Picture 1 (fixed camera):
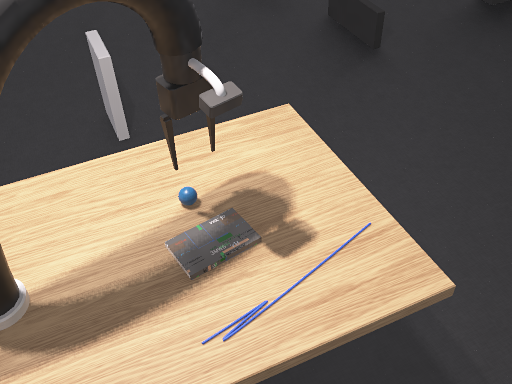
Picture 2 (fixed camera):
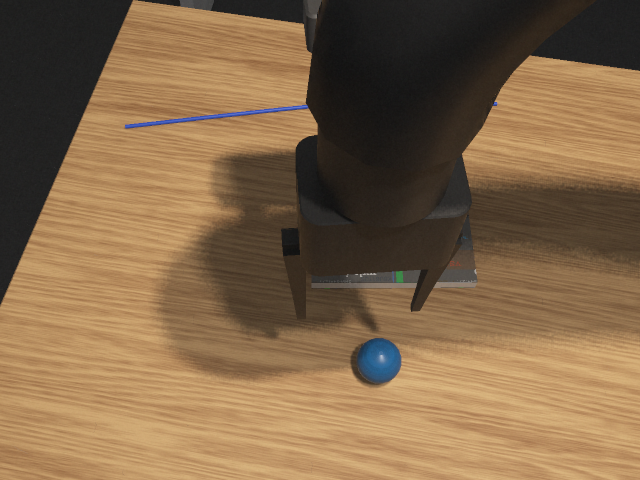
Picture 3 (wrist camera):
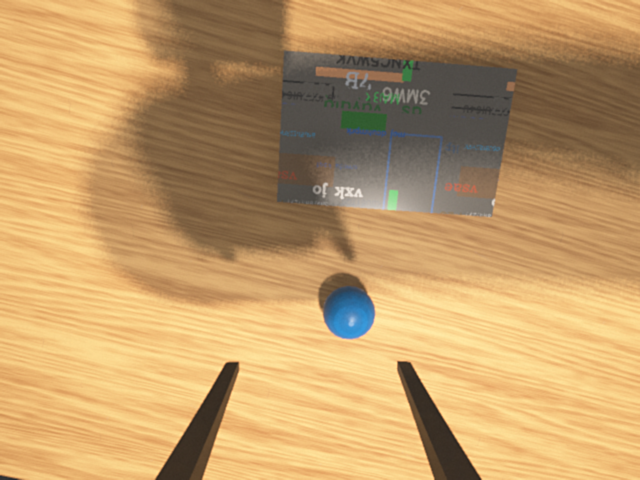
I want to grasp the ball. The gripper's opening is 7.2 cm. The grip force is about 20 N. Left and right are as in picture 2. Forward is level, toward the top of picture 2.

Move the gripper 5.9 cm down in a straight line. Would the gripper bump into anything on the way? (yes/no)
no
